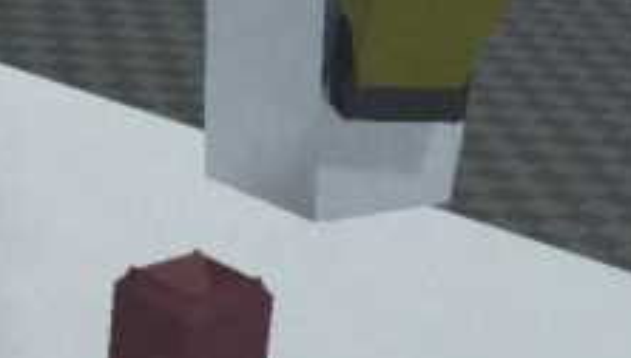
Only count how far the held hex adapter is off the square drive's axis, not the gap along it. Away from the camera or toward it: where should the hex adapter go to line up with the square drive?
Toward it

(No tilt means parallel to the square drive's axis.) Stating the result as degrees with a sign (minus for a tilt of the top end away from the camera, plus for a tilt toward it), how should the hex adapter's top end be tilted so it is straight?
-8°

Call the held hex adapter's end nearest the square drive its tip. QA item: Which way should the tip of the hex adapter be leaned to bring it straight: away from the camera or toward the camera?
The tip should be leaned 8° toward the camera.

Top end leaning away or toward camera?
toward

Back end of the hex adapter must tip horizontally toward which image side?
Right

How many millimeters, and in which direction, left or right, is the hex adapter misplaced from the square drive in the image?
14 mm, right

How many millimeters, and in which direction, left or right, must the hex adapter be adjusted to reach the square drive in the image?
14 mm, left

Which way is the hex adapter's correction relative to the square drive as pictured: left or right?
Left

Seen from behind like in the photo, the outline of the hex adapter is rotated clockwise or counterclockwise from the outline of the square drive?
clockwise
